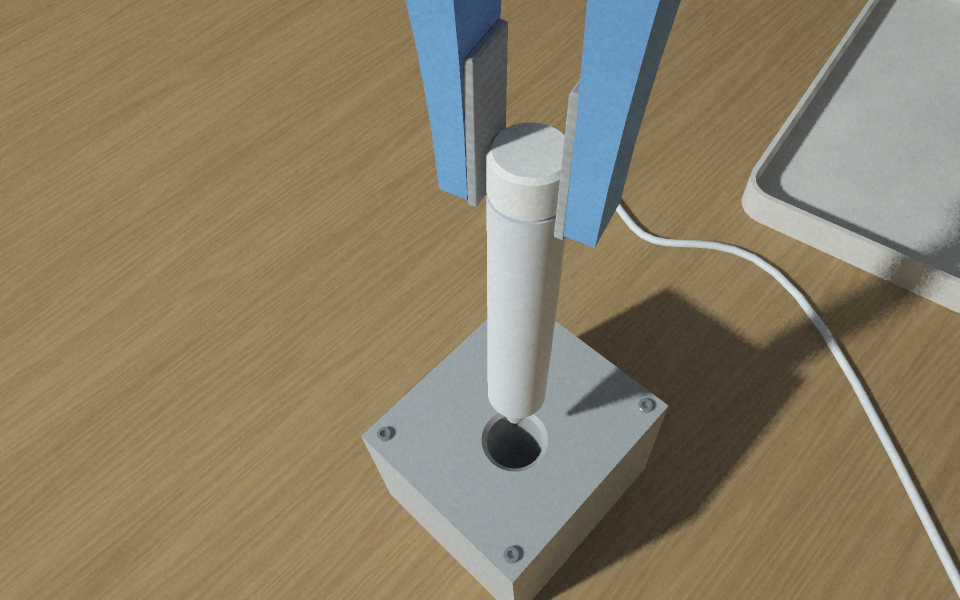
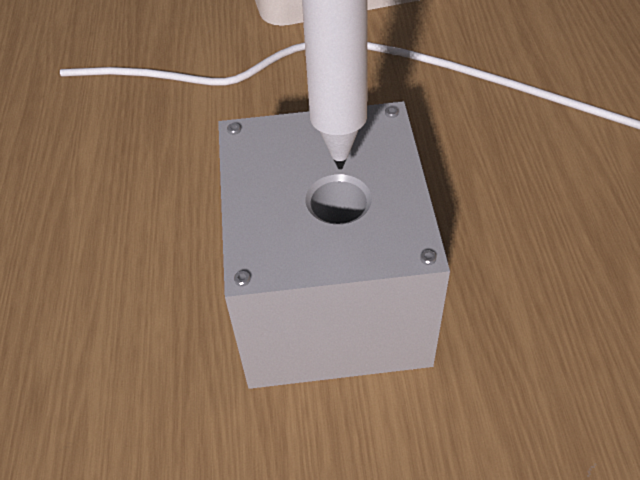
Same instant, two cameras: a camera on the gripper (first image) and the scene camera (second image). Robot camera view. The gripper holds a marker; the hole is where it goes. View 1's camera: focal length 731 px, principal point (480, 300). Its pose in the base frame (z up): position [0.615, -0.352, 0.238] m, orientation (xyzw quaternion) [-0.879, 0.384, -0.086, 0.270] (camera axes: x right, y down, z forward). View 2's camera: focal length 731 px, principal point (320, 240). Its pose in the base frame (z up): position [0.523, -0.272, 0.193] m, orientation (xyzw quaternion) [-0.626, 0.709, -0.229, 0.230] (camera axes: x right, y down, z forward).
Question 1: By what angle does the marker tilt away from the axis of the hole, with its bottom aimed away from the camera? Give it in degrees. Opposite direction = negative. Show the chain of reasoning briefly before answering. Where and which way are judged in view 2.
Bottom at (340, 167)
50 mm back along its center line: (335, 25)
If it were straight, that would be at (336, 33)
The difference has a component of 7.6 px away from the camera
At about 2.39 px/mm, that's 7.6 / 2.39 = 3.2 mm
Its top leans asin(3.2 / 50) = 4° that way, so its bottom points towards the camera
Final answer: -4
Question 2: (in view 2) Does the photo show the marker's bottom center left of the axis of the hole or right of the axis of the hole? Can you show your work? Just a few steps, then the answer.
Bottom at (340, 167), hole at (338, 198)
Gap along the axis ≈ 15.0 mm
Pushed straight in, it lands at (341, 199)
Its miss has a component of 2.6 px right
Scale that way ≈ 3.06 px/mm
Offset = 2.6 / 3.06 = 0.8 mm
Final answer: right
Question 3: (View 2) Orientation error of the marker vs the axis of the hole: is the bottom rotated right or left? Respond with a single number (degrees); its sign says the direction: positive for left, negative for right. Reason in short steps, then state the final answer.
Bottom at (340, 167)
50 mm back along its center line: (335, 25)
If it were straight, that would be at (336, 33)
The difference has a component of 1.2 px left
At about 3.89 px/mm, that's 1.2 / 3.89 = 0.3 mm
Its top leans asin(0.3 / 50) = 0° that way
Final answer: 0
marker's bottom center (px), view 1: (514, 423)
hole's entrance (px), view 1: (514, 439)
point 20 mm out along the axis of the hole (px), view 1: (513, 414)
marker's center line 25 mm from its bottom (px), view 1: (517, 384)
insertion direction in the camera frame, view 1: [0.06, 0.54, 0.84]
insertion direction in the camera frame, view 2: [0.04, 0.61, 0.79]
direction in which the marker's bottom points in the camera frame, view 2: [0.05, 0.66, 0.75]
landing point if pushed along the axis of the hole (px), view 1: (515, 442)
